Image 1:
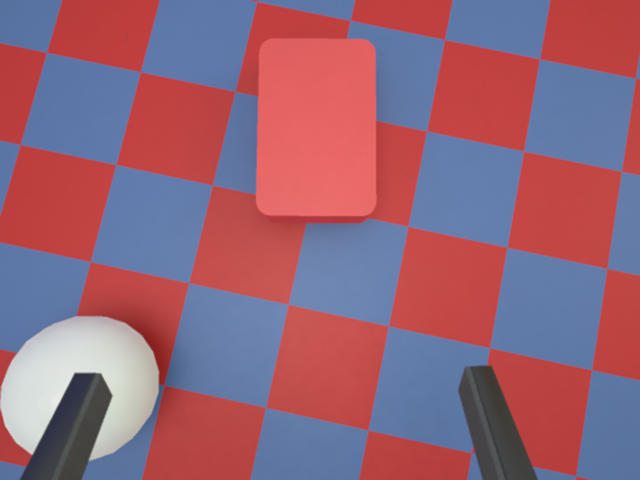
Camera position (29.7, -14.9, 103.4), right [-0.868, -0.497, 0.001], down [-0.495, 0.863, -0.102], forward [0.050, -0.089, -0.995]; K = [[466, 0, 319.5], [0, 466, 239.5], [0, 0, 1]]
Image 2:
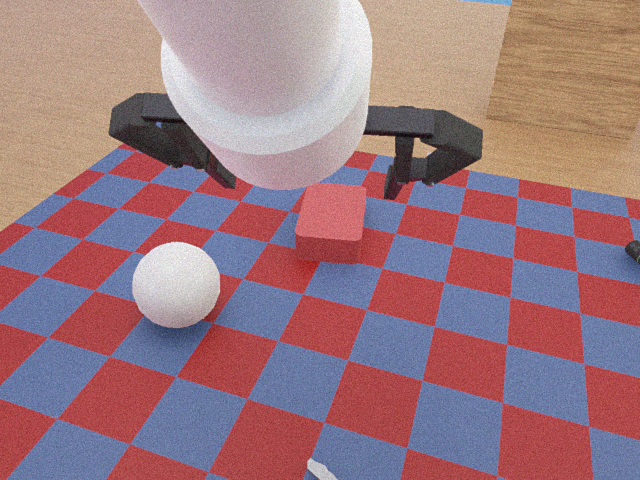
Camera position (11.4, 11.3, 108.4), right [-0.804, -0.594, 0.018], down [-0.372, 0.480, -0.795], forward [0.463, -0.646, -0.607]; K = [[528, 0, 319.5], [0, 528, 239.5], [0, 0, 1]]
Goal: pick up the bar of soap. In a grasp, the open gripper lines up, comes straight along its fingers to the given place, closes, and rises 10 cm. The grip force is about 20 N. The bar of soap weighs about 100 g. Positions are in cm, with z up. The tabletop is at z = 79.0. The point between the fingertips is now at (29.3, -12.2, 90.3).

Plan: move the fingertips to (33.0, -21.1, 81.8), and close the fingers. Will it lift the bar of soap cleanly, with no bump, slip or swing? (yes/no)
yes

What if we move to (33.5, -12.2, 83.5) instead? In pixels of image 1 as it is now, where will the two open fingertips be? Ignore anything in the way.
(95, 300) and (325, 296)

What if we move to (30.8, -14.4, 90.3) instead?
(103, 287) and (449, 282)

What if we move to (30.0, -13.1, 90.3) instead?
(102, 340) and (452, 334)

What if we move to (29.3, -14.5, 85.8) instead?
(192, 303) and (452, 299)

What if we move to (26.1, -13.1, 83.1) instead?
(257, 368) and (484, 364)

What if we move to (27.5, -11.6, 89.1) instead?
(163, 425) and (491, 419)

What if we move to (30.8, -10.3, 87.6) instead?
(75, 396) and (368, 391)

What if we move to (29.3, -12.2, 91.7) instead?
(82, 395) and (478, 388)
